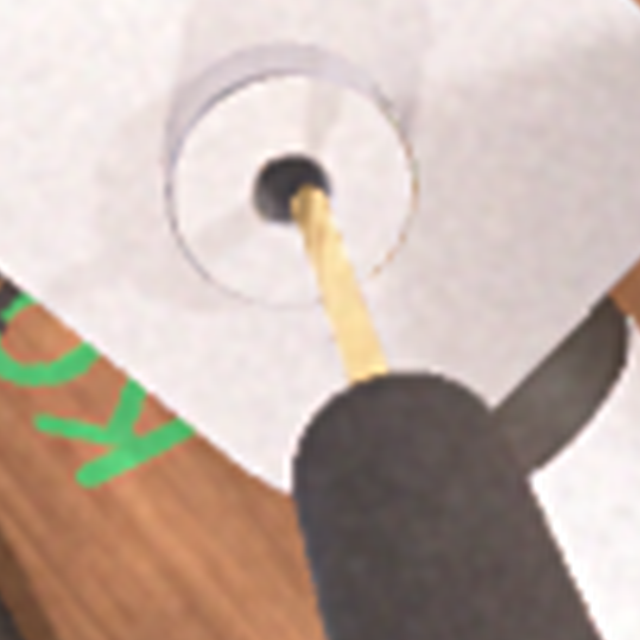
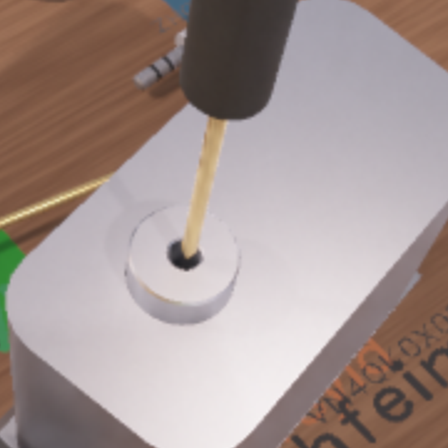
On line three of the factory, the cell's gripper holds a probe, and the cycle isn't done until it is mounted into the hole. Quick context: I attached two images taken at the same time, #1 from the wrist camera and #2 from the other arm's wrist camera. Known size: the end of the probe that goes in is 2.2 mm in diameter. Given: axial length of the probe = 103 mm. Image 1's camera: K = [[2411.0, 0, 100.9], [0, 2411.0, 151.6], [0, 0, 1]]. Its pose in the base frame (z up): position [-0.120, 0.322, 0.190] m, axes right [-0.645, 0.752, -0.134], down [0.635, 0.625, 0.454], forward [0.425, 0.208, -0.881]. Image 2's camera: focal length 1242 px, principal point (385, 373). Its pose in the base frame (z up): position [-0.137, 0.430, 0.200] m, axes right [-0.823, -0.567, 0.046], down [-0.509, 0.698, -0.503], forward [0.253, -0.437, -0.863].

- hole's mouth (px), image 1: (292, 192)
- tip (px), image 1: (304, 189)
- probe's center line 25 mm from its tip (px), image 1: (357, 342)
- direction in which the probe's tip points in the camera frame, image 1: [-0.02, -0.29, 0.96]
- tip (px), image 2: (187, 258)
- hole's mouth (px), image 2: (185, 253)
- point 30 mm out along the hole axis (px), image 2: (211, 132)
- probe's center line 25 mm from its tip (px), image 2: (208, 160)
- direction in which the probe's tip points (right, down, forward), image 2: [-0.24, 0.37, 0.90]
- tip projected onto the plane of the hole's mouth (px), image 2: (187, 258)
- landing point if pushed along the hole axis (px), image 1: (304, 188)

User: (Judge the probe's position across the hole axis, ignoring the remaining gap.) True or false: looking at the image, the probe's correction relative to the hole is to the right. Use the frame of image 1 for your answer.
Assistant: False

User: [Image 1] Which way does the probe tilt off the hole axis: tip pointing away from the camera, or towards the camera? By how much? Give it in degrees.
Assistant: 0°

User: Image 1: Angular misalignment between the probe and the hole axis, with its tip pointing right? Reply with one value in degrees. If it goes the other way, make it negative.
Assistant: 0

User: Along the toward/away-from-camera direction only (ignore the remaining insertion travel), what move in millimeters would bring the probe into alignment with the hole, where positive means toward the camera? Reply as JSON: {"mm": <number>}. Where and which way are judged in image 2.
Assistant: {"mm": -1}

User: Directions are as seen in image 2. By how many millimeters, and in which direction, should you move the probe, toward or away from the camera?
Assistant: 1 mm away from the camera
